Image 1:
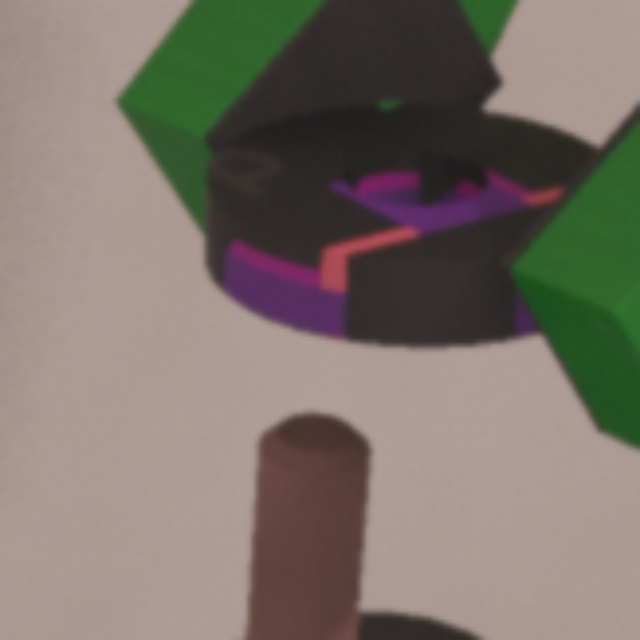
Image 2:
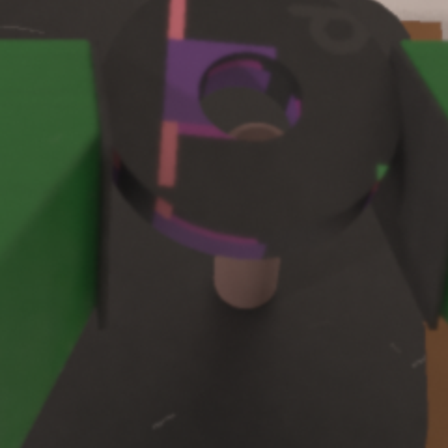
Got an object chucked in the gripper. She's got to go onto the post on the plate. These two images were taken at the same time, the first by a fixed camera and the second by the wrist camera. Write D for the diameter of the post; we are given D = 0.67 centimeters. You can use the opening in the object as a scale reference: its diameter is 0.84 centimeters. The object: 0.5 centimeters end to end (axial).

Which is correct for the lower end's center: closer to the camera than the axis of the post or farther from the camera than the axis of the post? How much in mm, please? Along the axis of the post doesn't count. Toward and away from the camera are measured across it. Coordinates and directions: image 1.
1 mm farther
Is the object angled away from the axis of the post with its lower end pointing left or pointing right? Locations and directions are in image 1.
Right
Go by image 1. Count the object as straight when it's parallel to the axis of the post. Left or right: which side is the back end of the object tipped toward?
Left
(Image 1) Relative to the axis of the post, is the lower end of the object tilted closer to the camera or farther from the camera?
Closer
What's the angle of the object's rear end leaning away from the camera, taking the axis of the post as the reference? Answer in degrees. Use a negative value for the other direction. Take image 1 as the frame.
5
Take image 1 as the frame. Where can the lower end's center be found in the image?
(412, 265)
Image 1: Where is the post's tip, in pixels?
(316, 432)
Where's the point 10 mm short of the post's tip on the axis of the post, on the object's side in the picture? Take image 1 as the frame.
(326, 284)
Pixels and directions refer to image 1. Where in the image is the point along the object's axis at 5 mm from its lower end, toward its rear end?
(415, 185)
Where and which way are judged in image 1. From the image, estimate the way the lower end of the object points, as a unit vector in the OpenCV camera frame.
[0.00, 0.91, 0.41]
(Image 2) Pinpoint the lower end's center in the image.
(240, 129)
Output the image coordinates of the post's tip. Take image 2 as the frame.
(257, 148)
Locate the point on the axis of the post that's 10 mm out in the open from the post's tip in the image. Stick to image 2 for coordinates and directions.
(263, 88)
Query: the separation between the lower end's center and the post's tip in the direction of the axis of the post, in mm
11
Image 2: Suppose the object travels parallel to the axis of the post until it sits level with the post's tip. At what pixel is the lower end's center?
(235, 192)
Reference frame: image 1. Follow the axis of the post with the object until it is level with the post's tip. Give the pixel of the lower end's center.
(399, 426)
